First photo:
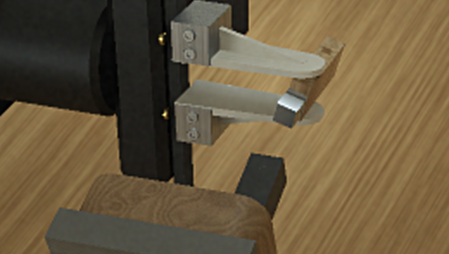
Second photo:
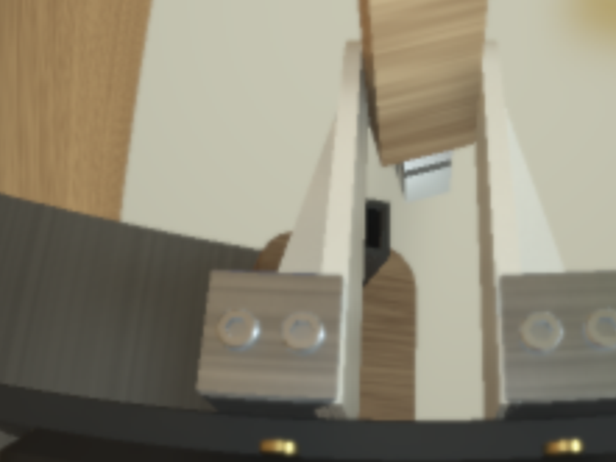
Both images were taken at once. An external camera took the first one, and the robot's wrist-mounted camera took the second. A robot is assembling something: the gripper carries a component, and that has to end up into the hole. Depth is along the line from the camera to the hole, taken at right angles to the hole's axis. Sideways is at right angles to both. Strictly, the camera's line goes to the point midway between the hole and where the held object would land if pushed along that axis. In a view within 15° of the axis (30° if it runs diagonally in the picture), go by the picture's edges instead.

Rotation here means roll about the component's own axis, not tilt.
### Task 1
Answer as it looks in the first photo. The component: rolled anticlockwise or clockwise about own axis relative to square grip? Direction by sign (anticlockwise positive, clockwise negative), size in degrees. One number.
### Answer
-16
